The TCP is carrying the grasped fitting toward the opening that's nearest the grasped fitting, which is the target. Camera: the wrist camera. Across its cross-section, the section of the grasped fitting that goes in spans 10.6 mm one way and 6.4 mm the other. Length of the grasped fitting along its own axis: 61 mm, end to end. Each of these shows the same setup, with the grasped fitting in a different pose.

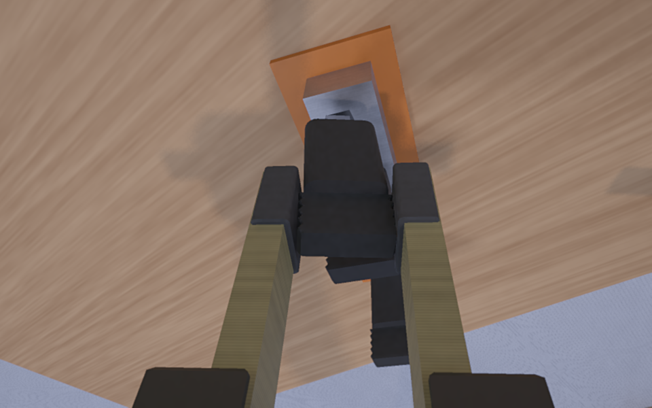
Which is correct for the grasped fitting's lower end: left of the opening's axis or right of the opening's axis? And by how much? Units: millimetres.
left, 1.2 mm
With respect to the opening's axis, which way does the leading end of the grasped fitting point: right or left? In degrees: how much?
left, 5°
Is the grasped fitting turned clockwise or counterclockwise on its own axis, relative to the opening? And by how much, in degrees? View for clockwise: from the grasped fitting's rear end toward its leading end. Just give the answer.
clockwise, 21°
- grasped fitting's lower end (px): (336, 122)

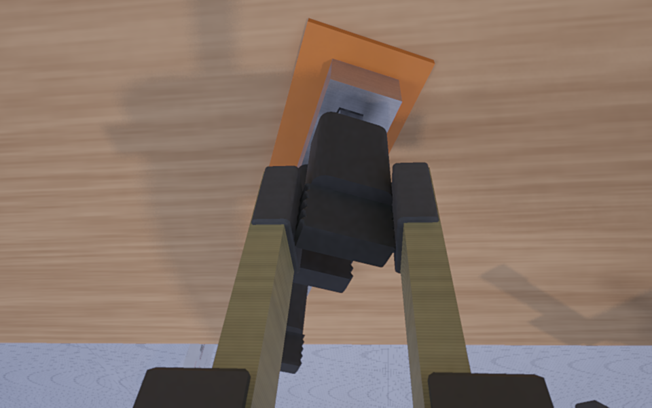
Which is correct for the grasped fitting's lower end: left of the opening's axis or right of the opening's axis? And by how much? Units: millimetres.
right, 0.2 mm
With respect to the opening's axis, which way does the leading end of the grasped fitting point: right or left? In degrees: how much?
0°
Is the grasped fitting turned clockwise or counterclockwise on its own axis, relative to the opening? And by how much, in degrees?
0°
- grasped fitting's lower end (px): (348, 119)

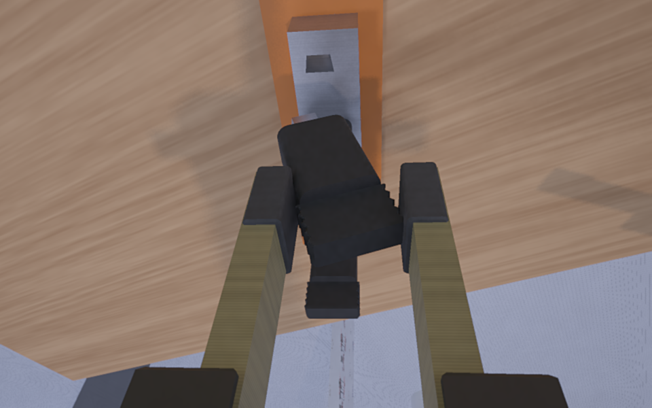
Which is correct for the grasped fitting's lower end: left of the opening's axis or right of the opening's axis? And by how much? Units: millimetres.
left, 1.9 mm
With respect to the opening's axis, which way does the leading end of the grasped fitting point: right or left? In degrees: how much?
left, 19°
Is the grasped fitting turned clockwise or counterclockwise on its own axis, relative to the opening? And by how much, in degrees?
0°
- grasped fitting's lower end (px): (304, 122)
